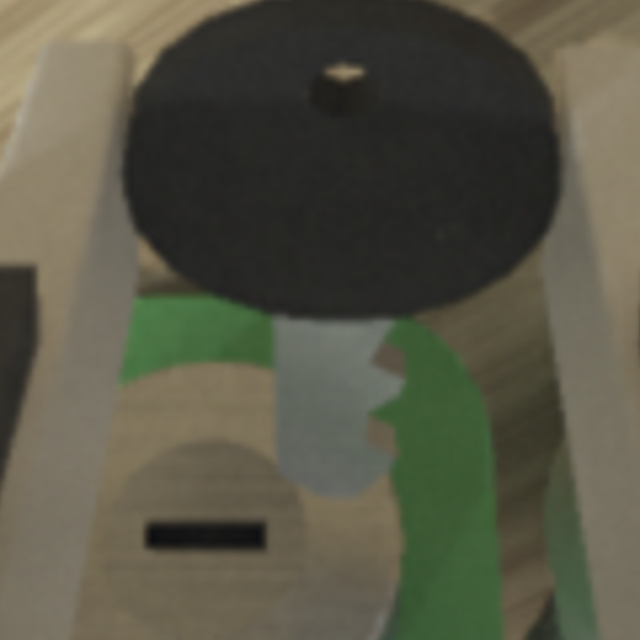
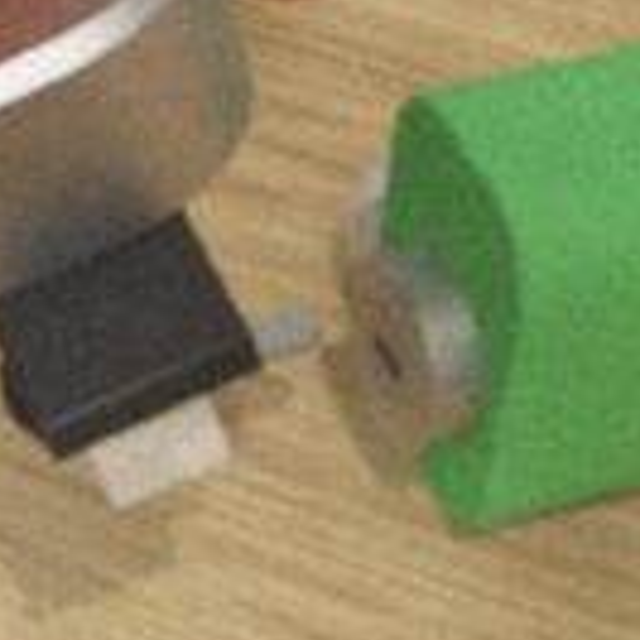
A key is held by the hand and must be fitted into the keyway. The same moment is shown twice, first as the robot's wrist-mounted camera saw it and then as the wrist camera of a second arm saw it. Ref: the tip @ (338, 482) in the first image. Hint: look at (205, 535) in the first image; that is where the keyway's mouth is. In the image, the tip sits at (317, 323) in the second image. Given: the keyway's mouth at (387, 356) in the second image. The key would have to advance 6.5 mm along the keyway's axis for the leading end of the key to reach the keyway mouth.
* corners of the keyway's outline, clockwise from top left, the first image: (146, 519), (267, 519), (265, 551), (142, 550)
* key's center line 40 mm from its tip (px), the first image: (344, 76)
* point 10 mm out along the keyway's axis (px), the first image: (200, 453)
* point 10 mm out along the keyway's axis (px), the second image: (318, 373)
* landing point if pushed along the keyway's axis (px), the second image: (360, 312)
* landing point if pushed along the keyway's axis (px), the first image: (337, 535)

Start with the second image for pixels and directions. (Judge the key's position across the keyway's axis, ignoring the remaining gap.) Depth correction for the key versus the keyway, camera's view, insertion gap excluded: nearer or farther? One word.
nearer

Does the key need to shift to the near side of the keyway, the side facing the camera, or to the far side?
near

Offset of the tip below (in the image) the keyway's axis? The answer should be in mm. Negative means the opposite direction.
-6.7

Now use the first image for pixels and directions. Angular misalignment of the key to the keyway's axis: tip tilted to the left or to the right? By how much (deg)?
0 degrees
